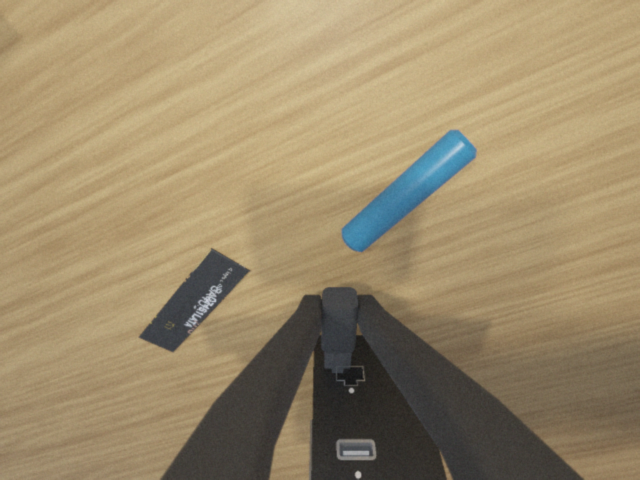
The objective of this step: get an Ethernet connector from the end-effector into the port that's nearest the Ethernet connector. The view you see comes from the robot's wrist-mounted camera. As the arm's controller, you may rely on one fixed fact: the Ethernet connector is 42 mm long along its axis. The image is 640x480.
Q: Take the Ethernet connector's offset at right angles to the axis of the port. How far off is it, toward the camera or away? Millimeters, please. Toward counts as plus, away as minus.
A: -4.0 mm

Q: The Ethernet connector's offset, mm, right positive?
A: -6.2 mm

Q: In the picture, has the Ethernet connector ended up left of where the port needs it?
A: Yes

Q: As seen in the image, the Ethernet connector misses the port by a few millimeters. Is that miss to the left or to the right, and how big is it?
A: To the left, 6.2 mm
